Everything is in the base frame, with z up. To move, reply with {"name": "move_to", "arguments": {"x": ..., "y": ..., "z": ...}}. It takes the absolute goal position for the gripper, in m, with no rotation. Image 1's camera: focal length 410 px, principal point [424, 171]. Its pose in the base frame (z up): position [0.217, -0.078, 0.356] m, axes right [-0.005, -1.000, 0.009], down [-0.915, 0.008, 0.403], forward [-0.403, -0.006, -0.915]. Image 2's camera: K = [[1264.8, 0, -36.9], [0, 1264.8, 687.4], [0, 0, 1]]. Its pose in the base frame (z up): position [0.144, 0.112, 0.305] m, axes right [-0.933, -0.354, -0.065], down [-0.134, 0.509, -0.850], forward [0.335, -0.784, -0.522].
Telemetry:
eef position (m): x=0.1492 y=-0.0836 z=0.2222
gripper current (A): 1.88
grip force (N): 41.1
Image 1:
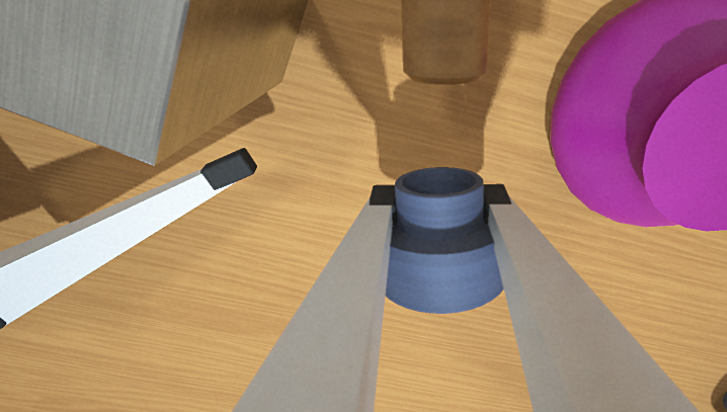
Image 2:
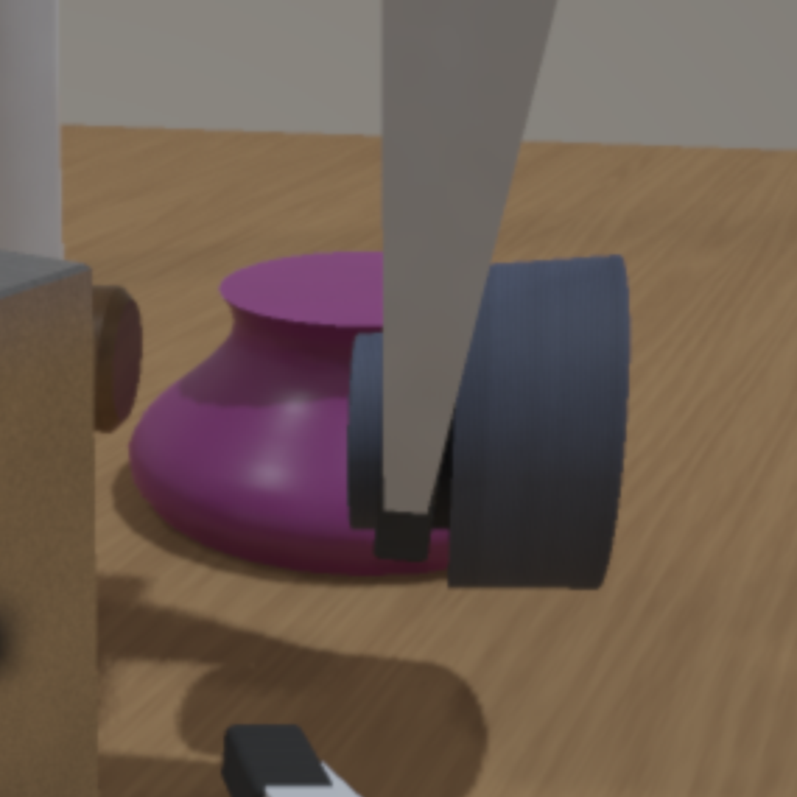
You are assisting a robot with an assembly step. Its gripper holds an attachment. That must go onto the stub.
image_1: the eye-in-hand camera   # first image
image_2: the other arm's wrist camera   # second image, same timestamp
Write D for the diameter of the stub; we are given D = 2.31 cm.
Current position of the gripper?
x=0.1492 y=-0.0836 z=0.2222
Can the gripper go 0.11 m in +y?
{"name": "move_to", "arguments": {"x": 0.1492, "y": 0.0264, "z": 0.2222}}
